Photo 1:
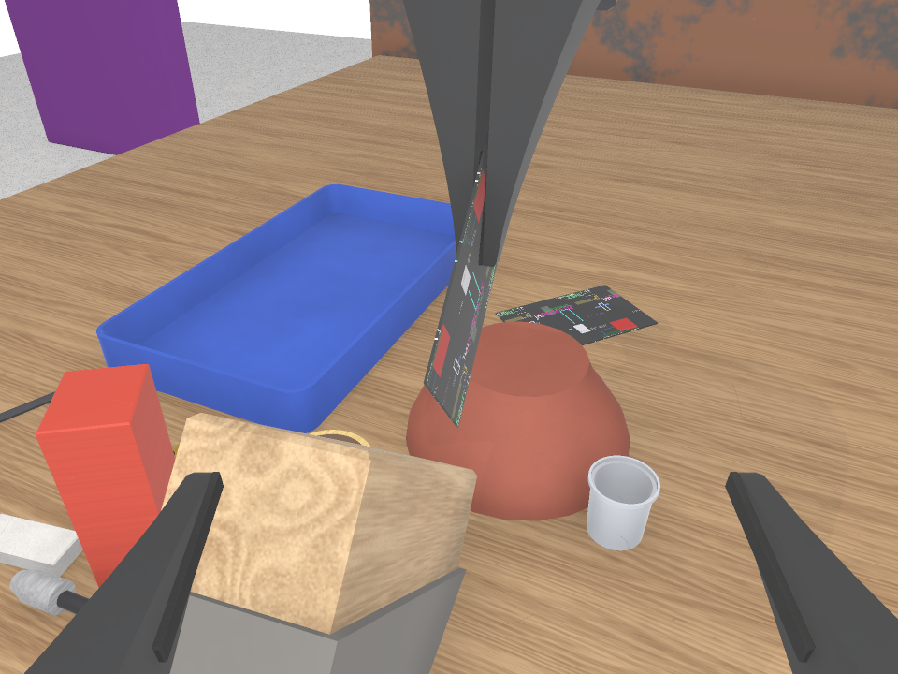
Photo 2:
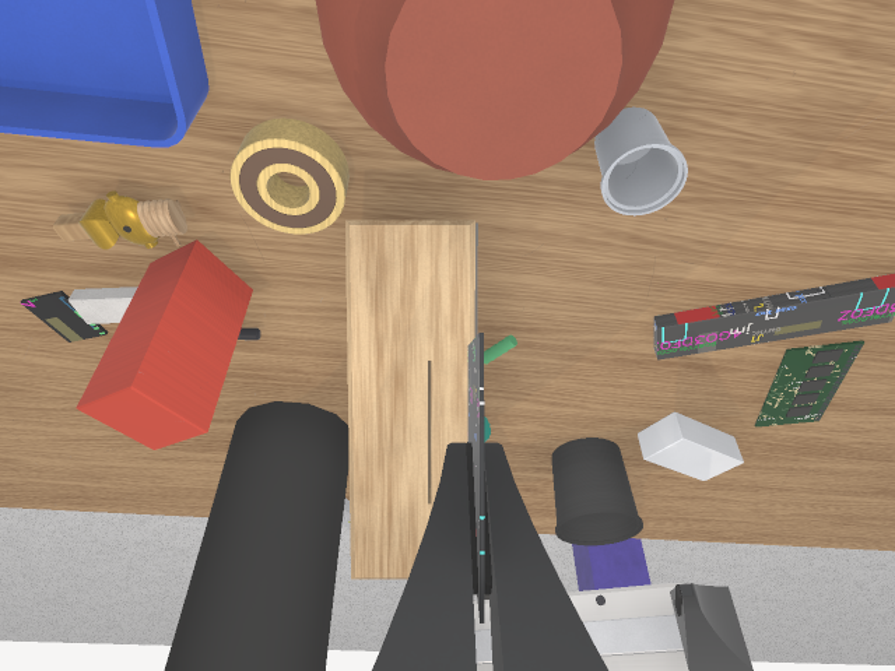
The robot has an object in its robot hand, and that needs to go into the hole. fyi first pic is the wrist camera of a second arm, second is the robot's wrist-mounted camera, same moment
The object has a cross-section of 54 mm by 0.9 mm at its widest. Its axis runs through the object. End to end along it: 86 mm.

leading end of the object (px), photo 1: [442, 408]
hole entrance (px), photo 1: [381, 451]
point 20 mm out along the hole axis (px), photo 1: [396, 387]
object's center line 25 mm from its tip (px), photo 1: [460, 334]
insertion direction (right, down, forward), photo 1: [-0.22, 0.96, -0.16]
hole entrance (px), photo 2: [429, 433]
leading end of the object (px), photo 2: [469, 425]
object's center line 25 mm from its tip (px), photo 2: [471, 434]
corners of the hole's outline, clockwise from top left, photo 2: [427, 363], [431, 363], [431, 501], [428, 501]
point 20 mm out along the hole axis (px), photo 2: [427, 449]
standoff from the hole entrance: 17.1 mm
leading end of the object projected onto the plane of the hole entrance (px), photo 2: [467, 413]
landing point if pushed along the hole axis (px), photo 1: [430, 462]
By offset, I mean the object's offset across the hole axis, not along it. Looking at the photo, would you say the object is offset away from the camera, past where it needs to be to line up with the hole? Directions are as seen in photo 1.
Yes
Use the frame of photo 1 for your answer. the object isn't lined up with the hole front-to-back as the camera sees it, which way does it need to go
forward, toward the camera
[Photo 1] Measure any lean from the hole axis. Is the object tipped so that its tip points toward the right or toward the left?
Its tip points toward the left.
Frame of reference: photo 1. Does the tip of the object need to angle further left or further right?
Further right
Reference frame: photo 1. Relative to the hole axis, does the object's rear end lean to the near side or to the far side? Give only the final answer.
far side
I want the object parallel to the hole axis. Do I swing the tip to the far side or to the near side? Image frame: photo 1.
far side
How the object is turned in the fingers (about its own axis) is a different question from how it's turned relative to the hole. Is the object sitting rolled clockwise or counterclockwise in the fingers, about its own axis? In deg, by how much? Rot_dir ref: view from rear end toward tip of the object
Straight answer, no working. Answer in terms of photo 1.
0°
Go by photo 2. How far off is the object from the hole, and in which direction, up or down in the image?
7.5 mm up
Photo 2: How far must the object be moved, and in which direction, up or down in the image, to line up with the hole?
7.5 mm down
